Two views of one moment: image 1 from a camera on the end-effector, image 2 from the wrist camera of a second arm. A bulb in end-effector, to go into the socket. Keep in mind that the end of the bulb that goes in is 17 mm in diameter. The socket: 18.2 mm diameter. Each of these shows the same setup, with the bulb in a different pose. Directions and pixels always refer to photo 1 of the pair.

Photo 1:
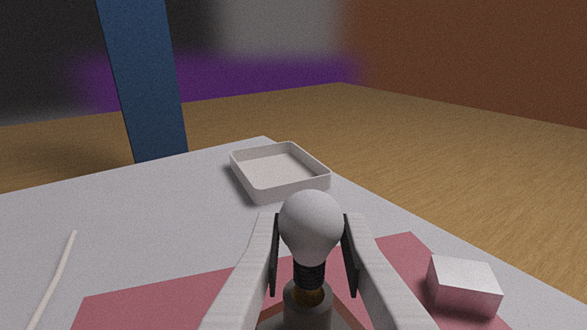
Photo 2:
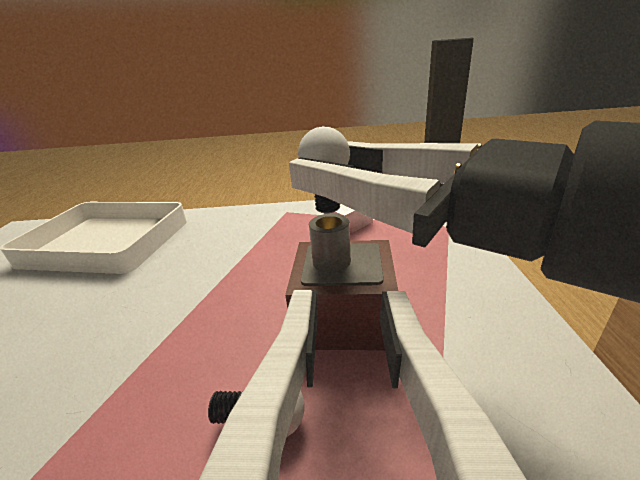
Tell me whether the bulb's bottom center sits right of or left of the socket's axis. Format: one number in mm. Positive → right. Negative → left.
0.1
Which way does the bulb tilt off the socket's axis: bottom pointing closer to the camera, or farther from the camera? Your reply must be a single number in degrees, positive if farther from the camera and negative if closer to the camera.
0
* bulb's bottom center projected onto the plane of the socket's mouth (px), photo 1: (308, 293)

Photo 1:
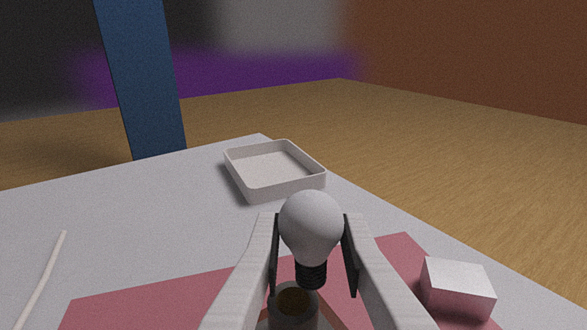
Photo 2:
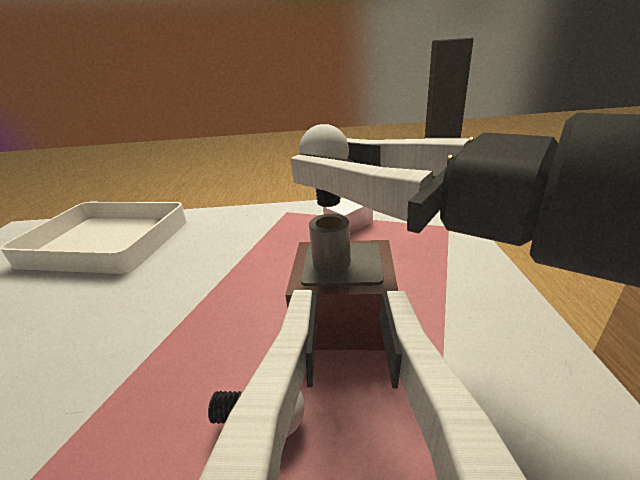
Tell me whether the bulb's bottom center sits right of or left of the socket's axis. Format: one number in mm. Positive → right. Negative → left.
9.1
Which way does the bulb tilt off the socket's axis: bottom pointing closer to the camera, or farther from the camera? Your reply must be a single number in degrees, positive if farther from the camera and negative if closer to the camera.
0
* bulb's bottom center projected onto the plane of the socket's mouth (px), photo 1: (310, 291)

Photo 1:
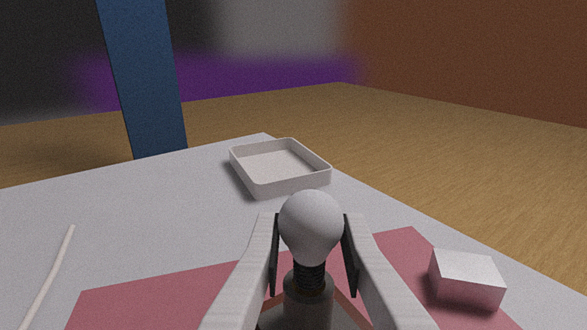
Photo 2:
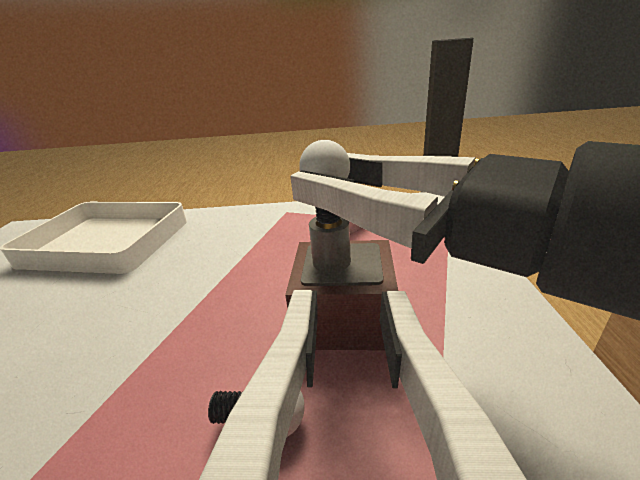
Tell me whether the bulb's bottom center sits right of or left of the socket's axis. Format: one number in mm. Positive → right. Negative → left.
0.0
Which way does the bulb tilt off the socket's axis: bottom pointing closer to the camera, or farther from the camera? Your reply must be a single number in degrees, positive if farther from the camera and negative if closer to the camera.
0
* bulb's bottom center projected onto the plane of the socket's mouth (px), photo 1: (308, 282)

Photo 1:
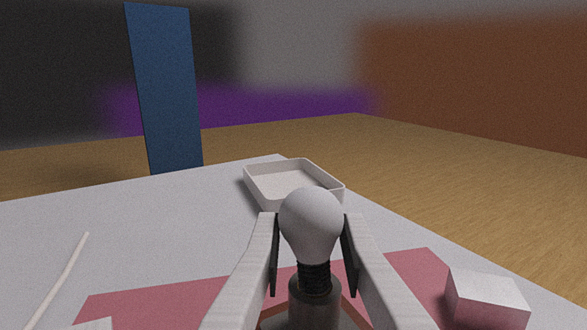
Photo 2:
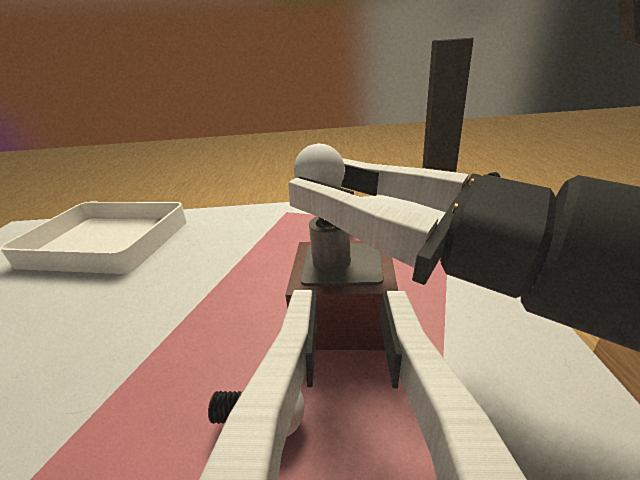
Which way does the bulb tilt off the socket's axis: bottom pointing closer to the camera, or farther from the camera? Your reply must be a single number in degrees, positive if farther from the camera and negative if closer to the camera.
-7
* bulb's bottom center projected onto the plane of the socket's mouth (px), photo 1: (314, 288)
